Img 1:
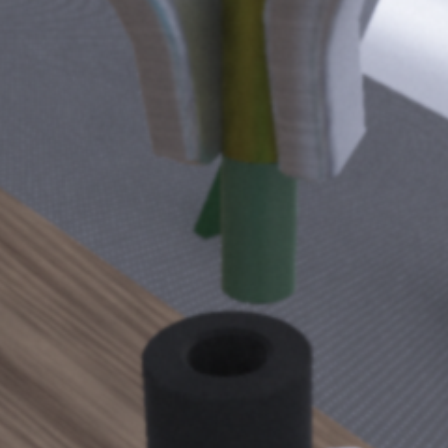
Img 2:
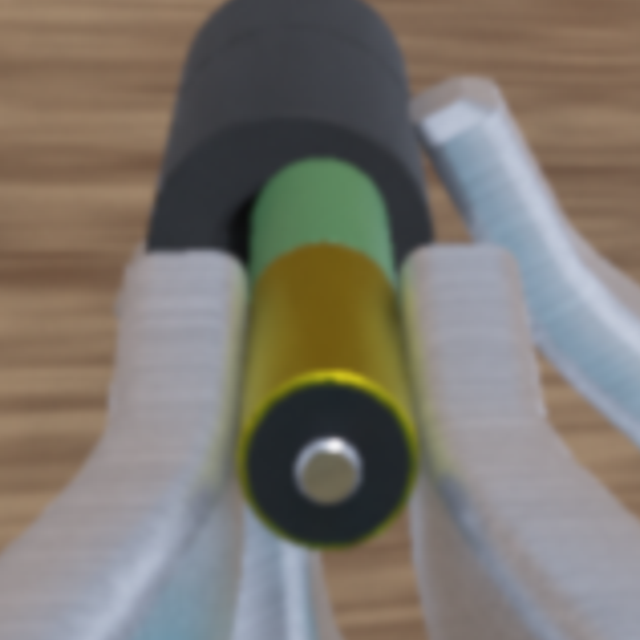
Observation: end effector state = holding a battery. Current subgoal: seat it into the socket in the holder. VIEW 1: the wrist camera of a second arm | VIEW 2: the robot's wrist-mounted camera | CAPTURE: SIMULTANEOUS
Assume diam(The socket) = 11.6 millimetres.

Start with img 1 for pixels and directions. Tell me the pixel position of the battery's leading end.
(258, 289)

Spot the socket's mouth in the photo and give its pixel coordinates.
(227, 351)

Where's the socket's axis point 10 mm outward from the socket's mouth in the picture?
(225, 287)

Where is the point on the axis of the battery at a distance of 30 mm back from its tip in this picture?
(260, 81)

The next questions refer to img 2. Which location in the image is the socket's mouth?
(290, 254)

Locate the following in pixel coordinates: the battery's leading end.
(319, 223)

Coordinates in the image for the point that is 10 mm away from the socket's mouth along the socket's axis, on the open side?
(289, 301)

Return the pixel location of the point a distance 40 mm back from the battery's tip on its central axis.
(327, 435)

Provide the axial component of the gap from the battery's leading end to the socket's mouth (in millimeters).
7.6 mm

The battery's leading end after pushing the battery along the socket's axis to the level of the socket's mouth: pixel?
(319, 190)

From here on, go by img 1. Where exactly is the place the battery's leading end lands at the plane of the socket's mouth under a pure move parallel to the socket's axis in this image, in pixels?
(259, 336)

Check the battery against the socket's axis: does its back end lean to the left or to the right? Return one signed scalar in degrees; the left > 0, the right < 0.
-1

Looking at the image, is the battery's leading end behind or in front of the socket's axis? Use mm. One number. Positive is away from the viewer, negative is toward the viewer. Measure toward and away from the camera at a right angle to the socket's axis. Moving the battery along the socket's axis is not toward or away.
3.7

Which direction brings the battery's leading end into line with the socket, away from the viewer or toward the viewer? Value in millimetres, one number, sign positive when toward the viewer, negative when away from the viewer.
3.7

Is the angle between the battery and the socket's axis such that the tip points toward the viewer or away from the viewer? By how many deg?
toward, 2°

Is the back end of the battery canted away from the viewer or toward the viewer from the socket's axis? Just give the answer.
away

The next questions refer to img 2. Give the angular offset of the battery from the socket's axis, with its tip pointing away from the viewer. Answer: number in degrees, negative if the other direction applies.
2

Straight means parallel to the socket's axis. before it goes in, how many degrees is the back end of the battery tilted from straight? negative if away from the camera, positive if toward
+2°

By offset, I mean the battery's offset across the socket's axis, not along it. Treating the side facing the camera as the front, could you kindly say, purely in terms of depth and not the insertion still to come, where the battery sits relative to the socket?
In front of it

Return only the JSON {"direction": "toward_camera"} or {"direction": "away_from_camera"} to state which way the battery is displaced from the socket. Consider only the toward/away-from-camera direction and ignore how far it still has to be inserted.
{"direction": "toward_camera"}
